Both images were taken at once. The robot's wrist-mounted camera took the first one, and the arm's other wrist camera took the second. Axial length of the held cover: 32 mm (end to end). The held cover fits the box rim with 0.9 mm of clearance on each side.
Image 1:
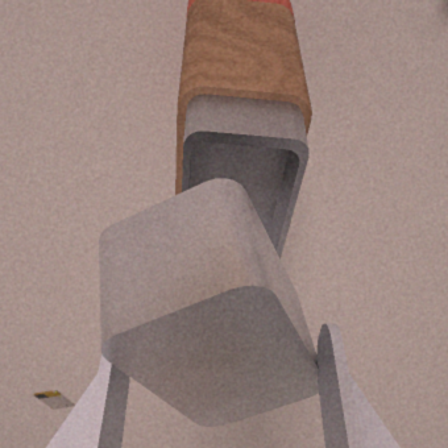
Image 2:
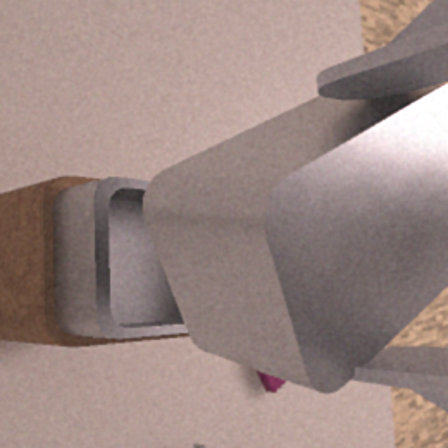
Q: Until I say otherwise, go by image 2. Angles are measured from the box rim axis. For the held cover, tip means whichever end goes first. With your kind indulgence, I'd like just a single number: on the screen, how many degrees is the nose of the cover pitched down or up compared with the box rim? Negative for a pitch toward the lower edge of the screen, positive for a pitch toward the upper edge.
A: +10°
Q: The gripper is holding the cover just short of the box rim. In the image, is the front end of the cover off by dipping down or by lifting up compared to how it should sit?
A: up
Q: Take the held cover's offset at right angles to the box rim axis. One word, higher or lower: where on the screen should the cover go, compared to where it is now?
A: lower
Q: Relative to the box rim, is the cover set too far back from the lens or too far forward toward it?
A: Too far back from the lens, 1.0 mm.
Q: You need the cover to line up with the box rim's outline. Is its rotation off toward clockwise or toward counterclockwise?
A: It's off toward counterclockwise.
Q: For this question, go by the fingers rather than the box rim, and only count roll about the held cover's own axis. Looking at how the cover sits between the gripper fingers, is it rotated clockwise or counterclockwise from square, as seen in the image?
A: Counterclockwise
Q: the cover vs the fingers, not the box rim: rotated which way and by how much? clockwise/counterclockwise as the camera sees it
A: counterclockwise, 23°
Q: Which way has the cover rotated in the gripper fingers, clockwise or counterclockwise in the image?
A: Counterclockwise
